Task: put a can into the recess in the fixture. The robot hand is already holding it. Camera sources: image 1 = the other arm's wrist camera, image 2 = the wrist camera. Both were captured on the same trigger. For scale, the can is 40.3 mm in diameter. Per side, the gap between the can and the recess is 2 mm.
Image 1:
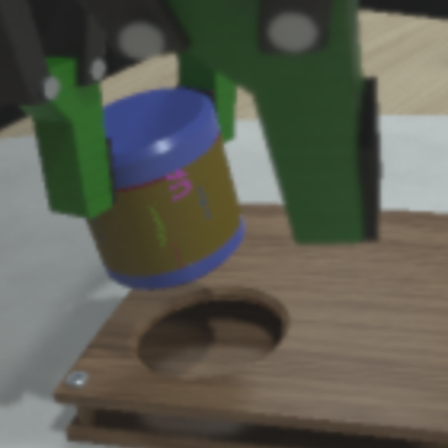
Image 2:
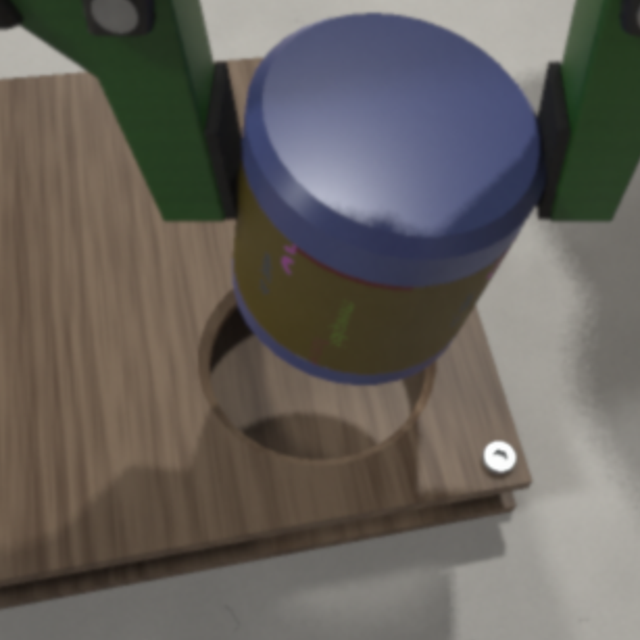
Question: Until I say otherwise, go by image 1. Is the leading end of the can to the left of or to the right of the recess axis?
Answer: Left
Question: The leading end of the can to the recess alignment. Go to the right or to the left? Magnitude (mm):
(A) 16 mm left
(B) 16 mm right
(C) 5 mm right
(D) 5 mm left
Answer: C
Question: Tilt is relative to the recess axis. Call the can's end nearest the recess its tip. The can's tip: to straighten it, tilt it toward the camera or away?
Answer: Toward, by 4°.
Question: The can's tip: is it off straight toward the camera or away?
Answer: Away, by 4°.
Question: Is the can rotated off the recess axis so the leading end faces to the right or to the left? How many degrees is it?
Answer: Right, 7°
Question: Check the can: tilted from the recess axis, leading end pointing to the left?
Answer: No
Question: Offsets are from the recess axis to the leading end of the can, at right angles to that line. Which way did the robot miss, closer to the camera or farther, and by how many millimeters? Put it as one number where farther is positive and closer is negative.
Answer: -2 mm
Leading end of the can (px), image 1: (175, 249)
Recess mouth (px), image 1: (208, 329)
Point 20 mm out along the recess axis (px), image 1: (198, 270)
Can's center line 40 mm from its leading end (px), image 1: (135, 122)
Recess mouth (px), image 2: (318, 355)
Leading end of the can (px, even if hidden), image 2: (350, 283)
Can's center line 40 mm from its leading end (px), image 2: (404, 120)
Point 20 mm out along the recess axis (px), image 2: (320, 300)
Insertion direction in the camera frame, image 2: [-0.09, 0.46, 0.88]
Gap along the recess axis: 29 mm
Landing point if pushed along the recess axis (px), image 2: (343, 367)
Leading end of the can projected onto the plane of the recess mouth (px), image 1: (192, 337)
